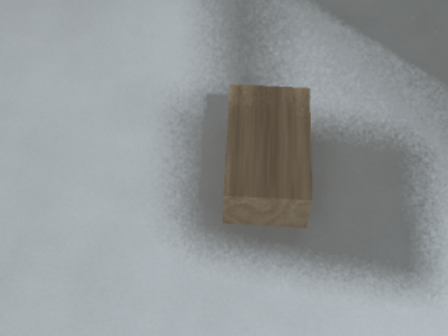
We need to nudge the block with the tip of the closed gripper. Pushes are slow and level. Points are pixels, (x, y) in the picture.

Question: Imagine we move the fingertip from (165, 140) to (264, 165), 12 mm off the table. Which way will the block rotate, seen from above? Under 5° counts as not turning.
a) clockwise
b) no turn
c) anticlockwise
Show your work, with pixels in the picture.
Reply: In the picture, it goes mostly right.
The center of mass is at (267, 154). Projected to the push's height, it's at (267, 146).
The push's line passes below the center of mass.
Pushing right, below the center of mass, turns it counterclockwise.
Answer: c
